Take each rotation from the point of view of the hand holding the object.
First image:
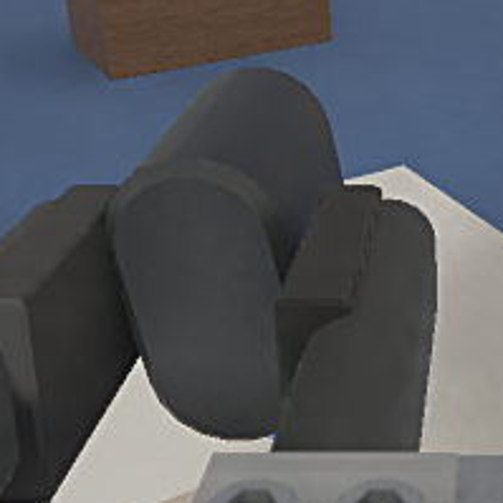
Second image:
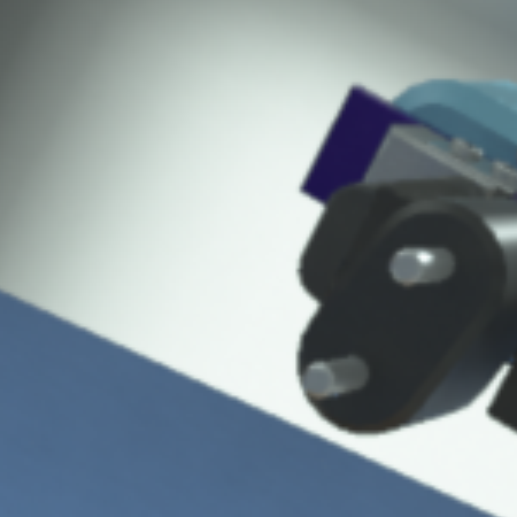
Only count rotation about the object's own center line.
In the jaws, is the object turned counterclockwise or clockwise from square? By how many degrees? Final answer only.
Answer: Counterclockwise, 10.2°
